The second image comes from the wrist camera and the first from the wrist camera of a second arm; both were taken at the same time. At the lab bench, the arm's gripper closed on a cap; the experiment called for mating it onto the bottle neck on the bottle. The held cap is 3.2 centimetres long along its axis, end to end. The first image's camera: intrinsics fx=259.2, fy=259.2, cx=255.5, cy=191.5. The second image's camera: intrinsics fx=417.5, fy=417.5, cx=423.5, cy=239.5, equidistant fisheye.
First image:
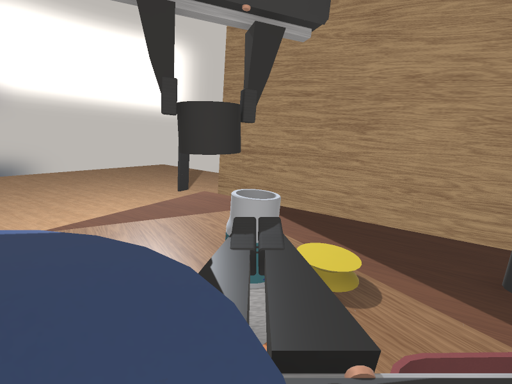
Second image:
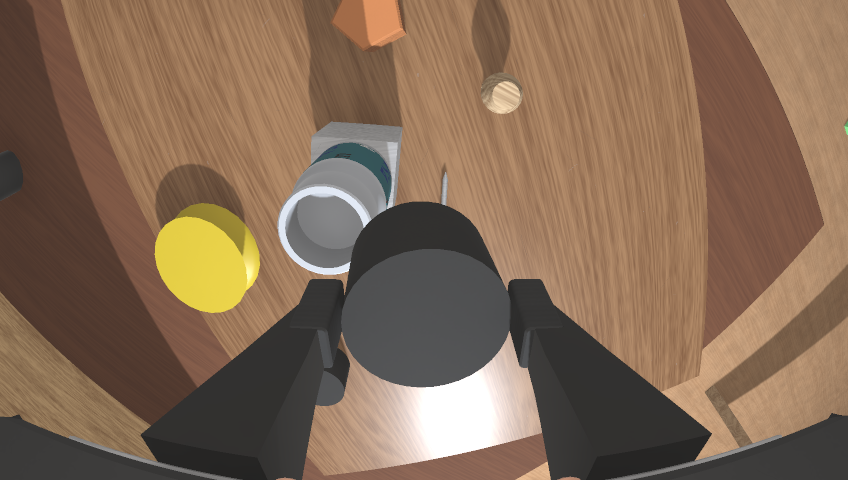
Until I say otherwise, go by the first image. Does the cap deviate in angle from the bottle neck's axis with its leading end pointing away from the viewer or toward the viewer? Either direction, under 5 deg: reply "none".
none
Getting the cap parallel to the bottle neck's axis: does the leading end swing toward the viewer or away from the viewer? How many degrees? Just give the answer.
1 deg toward
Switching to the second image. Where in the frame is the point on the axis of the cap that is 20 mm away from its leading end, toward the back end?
[424, 300]
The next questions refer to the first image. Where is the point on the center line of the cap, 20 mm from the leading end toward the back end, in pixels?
[209, 122]
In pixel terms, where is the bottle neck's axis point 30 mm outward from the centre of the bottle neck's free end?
[259, 155]
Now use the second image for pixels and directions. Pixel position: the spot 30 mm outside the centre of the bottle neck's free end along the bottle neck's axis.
[304, 269]
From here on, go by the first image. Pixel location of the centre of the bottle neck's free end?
[256, 193]
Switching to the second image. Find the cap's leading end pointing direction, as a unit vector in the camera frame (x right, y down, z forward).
[-0.07, -0.42, 0.91]
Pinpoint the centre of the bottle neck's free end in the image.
[324, 232]
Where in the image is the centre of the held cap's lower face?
[419, 265]
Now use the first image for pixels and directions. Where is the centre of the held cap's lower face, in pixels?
[210, 152]
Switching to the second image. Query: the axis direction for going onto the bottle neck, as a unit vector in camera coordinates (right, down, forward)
[0.00, -0.42, 0.91]
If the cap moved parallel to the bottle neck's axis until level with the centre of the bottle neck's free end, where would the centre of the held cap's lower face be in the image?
[420, 227]
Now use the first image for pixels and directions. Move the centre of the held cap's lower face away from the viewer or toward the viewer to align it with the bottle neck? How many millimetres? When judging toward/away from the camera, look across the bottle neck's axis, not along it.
11 mm away
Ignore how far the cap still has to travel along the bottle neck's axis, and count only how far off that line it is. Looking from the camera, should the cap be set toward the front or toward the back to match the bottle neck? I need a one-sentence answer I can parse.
It should be set toward the back.
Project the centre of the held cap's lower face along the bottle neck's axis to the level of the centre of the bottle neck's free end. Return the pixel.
[208, 193]
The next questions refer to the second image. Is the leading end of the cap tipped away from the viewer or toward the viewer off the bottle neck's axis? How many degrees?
1 deg away
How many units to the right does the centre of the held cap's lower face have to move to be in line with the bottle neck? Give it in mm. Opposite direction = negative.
-35
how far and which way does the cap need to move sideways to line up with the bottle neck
35 mm left
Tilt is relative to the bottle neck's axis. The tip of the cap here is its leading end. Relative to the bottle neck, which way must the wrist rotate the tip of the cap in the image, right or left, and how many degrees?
Right, 4 degrees
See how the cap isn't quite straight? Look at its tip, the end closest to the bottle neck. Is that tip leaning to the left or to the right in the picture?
Left
